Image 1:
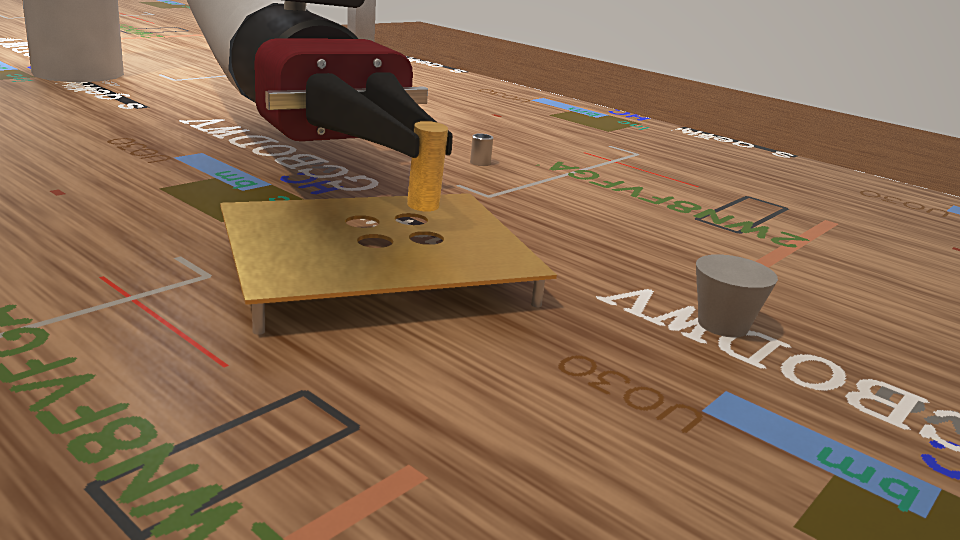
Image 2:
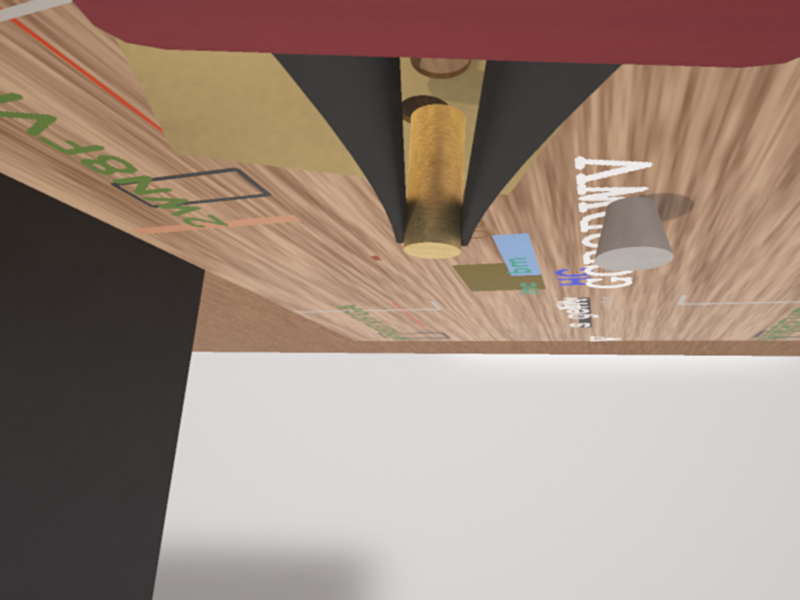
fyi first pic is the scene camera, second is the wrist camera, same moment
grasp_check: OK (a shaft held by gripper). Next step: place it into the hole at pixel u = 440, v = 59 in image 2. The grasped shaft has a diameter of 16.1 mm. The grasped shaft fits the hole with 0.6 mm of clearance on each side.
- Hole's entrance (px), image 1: [411, 219]
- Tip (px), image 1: [423, 204]
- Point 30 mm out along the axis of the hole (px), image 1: [414, 163]
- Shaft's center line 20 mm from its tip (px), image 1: [427, 167]
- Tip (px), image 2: [438, 119]
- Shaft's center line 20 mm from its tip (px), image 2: [435, 182]
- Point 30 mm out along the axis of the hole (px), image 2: [435, 154]
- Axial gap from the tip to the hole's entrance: 0.0117 m
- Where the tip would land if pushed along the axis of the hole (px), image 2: [439, 84]
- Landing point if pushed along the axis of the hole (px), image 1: [421, 226]

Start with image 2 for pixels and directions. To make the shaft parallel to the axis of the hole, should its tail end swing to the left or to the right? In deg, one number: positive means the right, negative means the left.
-0.3

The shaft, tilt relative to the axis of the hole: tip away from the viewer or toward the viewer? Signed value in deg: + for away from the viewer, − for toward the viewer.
-3.7

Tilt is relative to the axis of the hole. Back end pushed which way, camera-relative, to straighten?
Toward the camera.

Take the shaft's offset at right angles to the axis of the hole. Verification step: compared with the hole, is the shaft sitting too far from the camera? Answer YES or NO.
YES
